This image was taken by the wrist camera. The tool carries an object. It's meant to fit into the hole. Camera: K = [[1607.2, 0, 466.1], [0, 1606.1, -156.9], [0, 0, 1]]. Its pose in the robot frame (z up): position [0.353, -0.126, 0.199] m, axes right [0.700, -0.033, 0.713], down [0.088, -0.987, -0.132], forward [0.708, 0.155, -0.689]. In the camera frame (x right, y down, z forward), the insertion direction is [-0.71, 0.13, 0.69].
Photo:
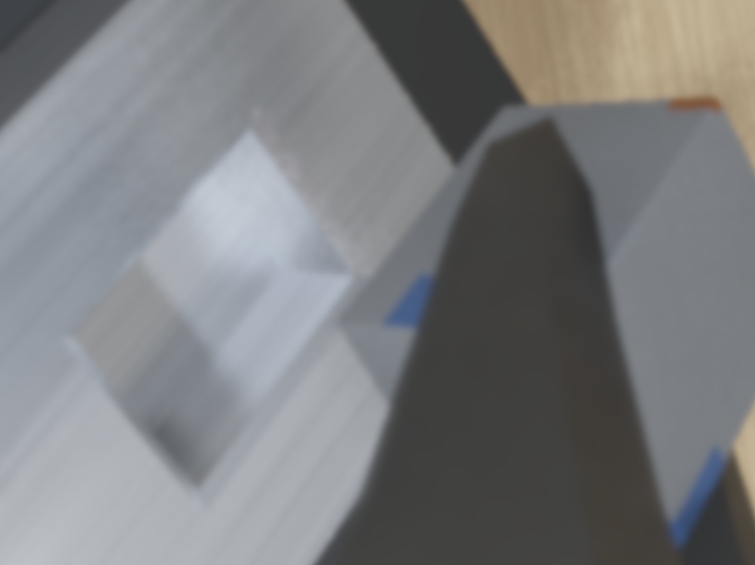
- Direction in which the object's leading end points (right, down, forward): [-0.73, 0.15, 0.67]

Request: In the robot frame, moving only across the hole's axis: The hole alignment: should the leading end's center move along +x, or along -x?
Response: -x
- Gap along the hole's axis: 32 mm
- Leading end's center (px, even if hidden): (475, 297)

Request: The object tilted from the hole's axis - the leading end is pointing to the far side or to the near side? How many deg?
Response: Near side, 1°

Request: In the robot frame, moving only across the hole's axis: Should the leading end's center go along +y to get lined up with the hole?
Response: No

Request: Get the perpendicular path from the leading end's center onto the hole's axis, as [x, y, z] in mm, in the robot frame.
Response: [-2.4, -2.3, 0.0]
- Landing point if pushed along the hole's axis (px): (251, 278)

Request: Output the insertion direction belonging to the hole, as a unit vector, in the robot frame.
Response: [0.00, 0.00, -1.00]
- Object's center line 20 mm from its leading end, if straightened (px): (654, 313)

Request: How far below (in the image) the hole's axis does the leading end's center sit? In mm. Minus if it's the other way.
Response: -3

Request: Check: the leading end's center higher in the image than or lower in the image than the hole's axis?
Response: Higher

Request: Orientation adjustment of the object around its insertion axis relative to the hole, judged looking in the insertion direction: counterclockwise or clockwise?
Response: counterclockwise

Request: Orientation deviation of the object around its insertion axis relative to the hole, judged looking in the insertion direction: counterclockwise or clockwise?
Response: clockwise

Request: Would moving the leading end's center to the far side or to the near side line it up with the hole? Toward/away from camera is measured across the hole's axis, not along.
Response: Near side

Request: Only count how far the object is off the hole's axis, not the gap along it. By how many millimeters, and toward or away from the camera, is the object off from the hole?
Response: 2 mm away from the camera.
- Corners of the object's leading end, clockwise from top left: (499, 115), (591, 277), (449, 495), (337, 321)
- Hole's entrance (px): (232, 304)
